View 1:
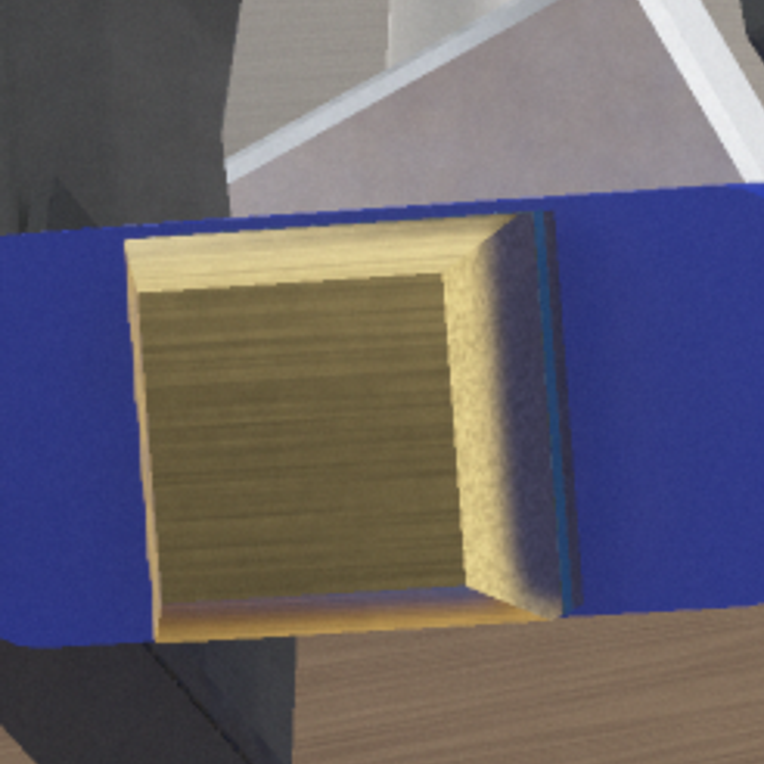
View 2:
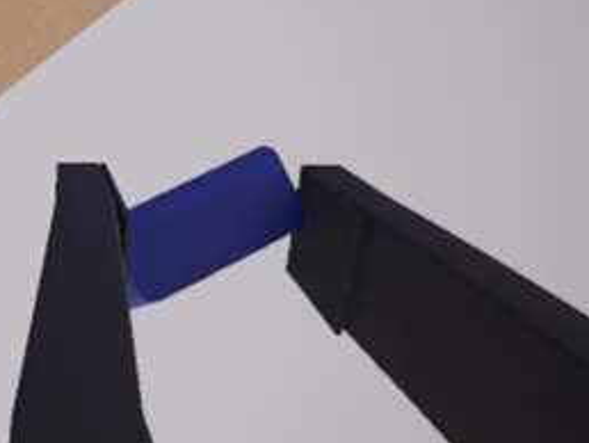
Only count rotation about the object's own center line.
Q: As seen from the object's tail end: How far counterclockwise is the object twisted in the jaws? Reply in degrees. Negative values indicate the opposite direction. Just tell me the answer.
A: 25
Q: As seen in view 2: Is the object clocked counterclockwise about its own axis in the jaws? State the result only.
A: Yes
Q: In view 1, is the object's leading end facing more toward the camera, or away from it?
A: Toward
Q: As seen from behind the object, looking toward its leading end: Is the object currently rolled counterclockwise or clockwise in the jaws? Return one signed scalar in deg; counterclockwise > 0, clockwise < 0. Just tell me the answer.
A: 25
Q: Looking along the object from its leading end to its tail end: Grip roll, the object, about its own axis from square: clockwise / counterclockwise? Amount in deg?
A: Clockwise, 25°
